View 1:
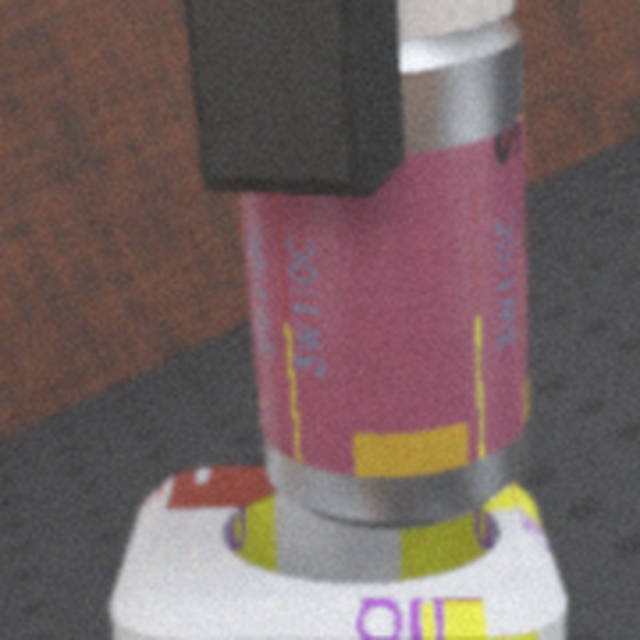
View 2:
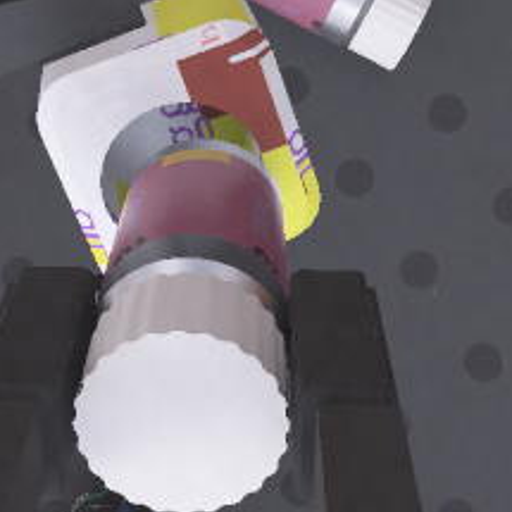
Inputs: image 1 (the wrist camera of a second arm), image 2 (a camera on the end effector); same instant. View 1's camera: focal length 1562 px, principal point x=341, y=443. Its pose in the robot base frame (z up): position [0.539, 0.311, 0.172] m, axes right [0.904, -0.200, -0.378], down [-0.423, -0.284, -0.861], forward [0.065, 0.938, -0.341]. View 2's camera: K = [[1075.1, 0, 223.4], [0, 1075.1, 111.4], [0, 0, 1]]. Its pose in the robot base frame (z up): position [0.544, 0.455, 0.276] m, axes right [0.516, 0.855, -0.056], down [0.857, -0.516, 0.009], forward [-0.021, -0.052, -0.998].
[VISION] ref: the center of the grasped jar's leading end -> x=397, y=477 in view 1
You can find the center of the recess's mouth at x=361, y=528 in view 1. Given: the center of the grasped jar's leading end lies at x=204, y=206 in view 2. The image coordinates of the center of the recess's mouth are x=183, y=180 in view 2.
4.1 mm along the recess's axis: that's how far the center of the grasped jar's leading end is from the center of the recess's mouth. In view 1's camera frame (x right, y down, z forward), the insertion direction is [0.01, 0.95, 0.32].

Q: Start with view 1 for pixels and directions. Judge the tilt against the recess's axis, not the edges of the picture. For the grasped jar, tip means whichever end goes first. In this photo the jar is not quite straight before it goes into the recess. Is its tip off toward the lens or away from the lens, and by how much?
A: Away from the lens, 8°

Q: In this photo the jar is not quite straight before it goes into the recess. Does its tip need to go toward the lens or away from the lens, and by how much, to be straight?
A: Toward the lens, 8°

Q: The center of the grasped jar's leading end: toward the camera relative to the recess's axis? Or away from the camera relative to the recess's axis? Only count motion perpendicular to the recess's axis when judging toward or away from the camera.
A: Away

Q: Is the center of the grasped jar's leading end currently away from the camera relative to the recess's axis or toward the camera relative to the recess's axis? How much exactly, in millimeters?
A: Away, 1.9 mm

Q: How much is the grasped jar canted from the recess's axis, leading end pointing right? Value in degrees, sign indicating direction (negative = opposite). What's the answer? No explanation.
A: 3

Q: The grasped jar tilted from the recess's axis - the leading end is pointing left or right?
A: Right
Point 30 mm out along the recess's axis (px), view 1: x=359, y=184
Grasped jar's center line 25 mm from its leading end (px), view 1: x=382, y=202
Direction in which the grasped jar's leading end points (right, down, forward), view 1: [0.07, 0.89, 0.44]
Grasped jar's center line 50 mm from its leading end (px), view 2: x=182, y=413
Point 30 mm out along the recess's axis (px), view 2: x=203, y=279
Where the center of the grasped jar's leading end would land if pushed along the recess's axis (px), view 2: x=202, y=195
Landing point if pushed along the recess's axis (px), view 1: x=397, y=520

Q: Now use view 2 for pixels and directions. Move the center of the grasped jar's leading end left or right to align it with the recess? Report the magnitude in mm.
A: Left, 2.3 mm

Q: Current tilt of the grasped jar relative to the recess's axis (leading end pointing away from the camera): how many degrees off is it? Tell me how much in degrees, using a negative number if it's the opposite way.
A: 2
